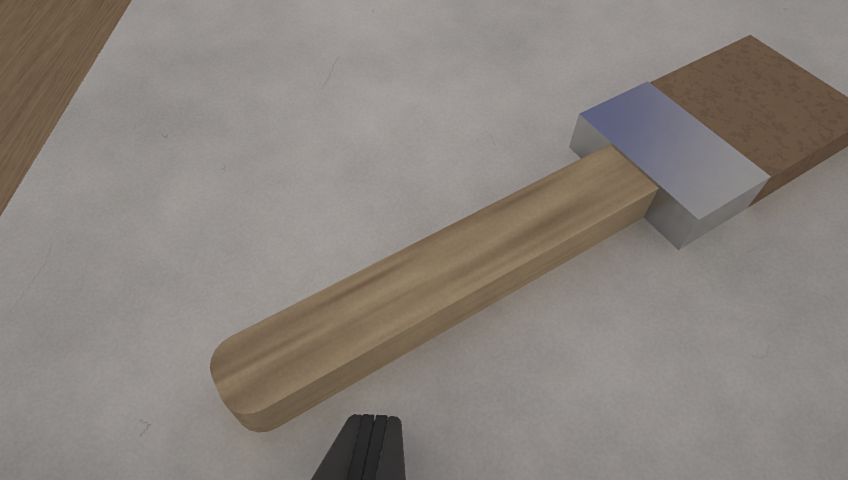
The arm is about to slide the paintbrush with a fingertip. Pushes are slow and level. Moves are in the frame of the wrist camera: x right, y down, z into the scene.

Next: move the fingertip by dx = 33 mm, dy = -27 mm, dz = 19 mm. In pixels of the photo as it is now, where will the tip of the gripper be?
(521, 284)

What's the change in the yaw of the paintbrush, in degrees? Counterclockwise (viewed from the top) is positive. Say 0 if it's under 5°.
0

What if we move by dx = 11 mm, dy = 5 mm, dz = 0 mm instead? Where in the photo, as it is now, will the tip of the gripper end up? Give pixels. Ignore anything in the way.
(427, 448)

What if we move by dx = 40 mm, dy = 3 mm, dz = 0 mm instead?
(573, 435)

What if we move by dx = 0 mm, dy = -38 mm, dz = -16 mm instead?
(367, 238)

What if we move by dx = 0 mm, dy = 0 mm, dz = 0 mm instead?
(373, 422)

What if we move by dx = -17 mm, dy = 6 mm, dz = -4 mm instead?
(288, 457)
